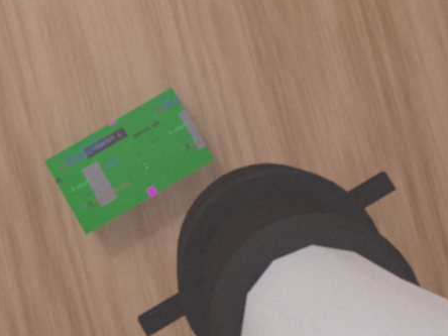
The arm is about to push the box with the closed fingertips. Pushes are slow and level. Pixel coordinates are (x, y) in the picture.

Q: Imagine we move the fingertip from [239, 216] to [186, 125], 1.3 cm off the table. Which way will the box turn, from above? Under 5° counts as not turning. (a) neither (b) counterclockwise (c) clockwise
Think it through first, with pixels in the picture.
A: In the picture, it goes mostly up.
The center of mass is at [130, 159].
The push's line passes right of the center of mass.
Pushing up, right of the center of mass, turns it counterclockwise.
Answer: b
